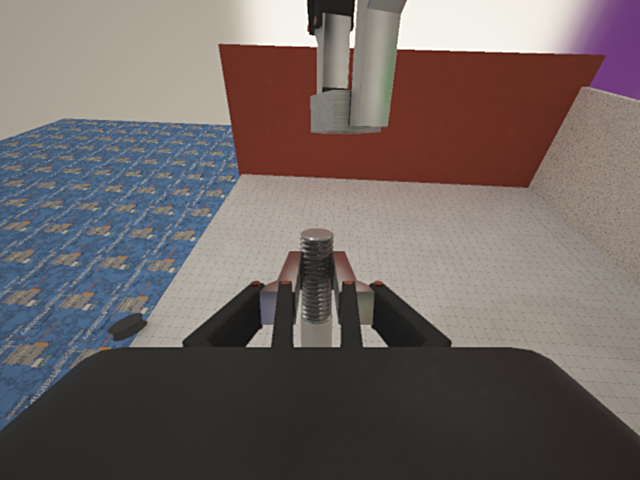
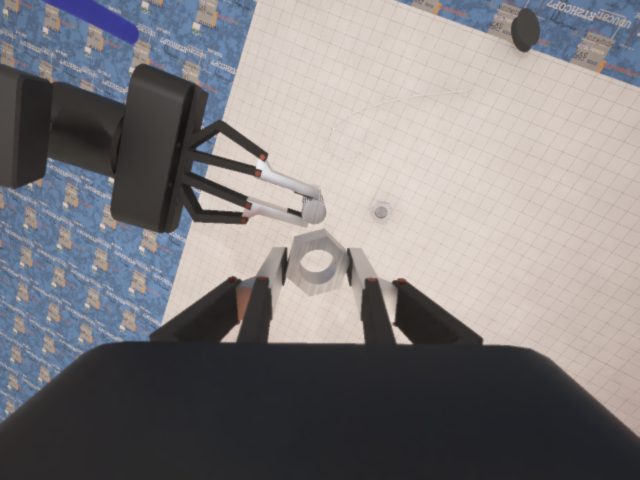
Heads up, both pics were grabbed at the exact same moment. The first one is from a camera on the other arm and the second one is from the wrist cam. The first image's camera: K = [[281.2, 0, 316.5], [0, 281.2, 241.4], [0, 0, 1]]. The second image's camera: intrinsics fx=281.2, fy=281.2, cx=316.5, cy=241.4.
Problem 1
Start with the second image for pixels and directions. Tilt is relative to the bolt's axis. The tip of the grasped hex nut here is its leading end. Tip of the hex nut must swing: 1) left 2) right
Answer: 2

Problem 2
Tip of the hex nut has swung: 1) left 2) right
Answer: 1

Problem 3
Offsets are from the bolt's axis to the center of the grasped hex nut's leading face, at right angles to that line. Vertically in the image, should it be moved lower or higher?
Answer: Higher
